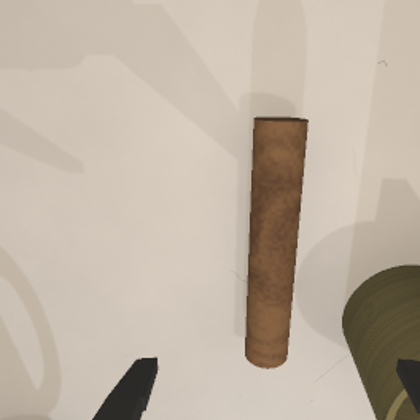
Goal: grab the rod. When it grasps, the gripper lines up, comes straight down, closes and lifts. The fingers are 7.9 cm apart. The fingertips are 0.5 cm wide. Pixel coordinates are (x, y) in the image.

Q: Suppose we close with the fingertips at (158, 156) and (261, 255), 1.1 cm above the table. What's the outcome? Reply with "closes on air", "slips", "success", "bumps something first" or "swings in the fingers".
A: bumps something first
